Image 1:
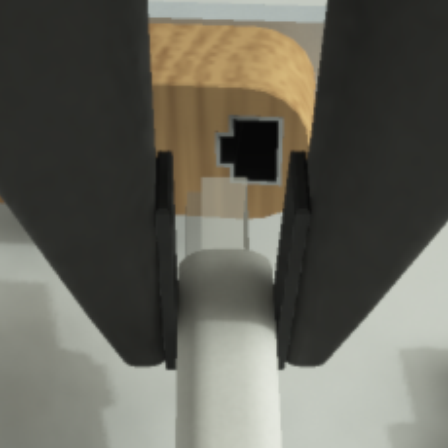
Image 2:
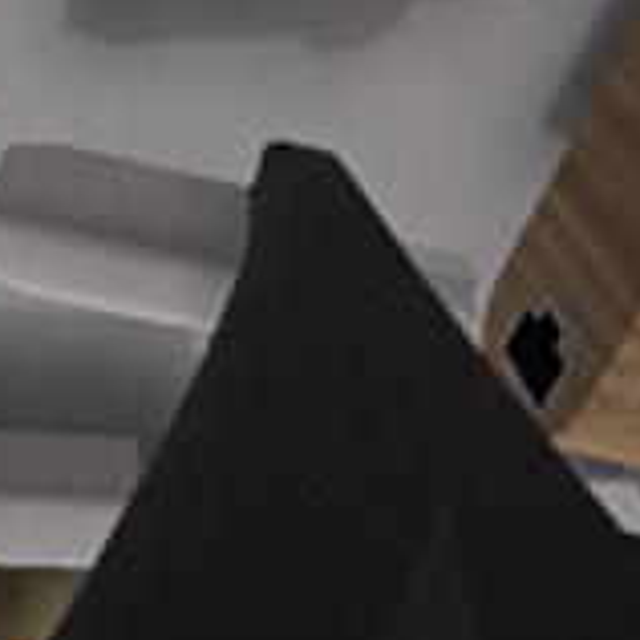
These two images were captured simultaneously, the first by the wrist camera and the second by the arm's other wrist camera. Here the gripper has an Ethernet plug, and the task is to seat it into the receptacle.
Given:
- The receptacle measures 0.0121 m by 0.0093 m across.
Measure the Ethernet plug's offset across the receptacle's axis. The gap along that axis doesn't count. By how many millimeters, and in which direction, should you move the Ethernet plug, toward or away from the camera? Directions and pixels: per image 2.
1.8 mm away from the camera

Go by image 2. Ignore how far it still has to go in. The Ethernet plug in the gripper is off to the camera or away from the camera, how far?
To the camera, 1.8 mm.

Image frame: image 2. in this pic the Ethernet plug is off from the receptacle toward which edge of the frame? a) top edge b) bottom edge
a

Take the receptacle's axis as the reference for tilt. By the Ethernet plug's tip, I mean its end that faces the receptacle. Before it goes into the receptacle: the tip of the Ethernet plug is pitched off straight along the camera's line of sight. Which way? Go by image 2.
Toward the lens

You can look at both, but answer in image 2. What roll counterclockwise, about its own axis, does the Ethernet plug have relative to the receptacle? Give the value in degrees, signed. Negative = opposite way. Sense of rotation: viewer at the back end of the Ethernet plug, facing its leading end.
-3

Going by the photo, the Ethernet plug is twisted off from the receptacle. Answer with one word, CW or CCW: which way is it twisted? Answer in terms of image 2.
CW
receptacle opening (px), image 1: (255,151)
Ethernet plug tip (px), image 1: (223,201)
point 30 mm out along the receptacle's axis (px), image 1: (236,287)
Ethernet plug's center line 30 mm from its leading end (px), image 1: (226,375)
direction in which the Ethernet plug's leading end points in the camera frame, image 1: [0.00, -0.85, 0.52]
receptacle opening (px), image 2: (533,356)
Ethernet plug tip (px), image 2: (459,307)
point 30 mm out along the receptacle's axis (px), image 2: (308,301)
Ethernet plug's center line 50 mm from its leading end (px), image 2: (34,213)
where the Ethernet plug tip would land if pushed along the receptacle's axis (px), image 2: (547,329)
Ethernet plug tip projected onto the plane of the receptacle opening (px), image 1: (231,151)

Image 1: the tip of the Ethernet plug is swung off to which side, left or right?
left

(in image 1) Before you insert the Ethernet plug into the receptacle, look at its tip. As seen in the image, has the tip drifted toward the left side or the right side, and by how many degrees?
The left side, 8 degrees
